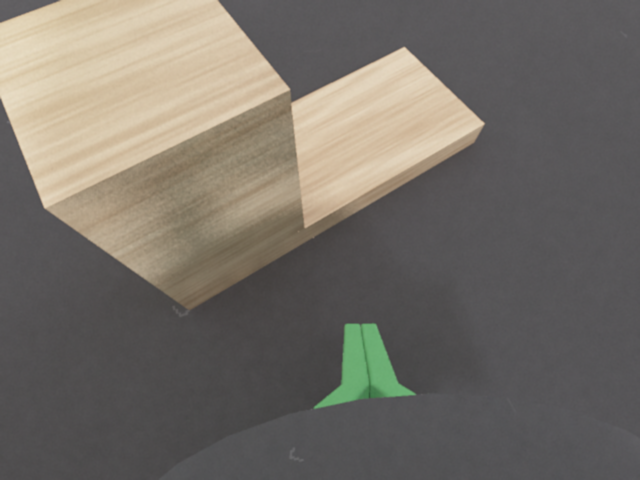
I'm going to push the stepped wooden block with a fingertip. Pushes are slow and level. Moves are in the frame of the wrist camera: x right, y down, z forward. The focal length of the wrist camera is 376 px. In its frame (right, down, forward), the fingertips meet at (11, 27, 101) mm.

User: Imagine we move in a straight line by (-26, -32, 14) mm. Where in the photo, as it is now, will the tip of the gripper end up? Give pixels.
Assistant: (271, 222)

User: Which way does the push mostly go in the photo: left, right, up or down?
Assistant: up

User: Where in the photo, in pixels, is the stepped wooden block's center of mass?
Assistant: (232, 157)

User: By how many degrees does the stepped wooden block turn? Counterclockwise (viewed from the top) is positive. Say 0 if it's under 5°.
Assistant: 0

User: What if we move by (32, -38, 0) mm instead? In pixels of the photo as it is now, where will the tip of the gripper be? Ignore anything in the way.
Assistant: (480, 199)

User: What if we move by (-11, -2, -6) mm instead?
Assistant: (318, 335)

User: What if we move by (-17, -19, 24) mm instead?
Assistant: (301, 264)

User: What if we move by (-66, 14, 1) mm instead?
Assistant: (118, 390)
